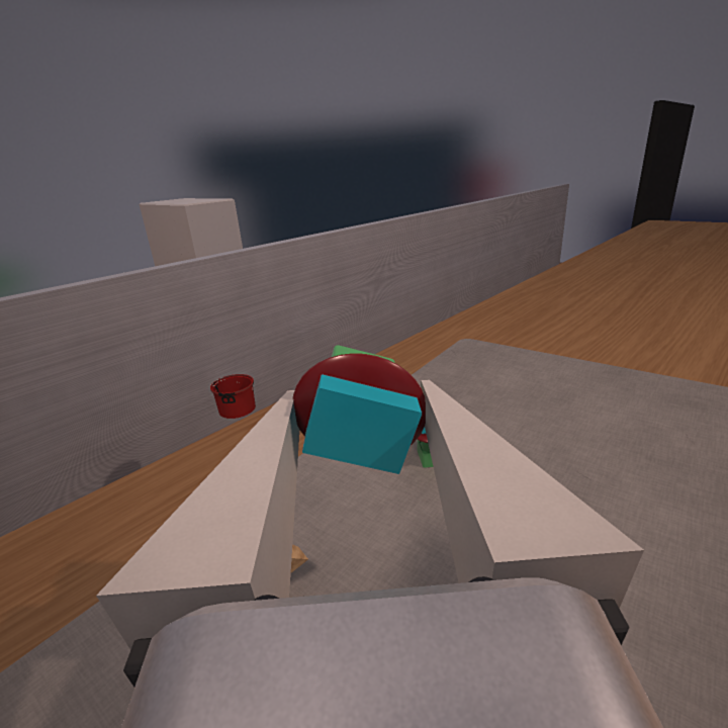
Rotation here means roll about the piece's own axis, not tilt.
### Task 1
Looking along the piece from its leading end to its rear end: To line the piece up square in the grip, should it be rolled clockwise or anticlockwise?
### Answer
clockwise

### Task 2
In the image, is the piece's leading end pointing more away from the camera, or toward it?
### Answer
away

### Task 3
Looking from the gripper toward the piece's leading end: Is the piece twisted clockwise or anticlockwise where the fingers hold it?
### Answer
clockwise
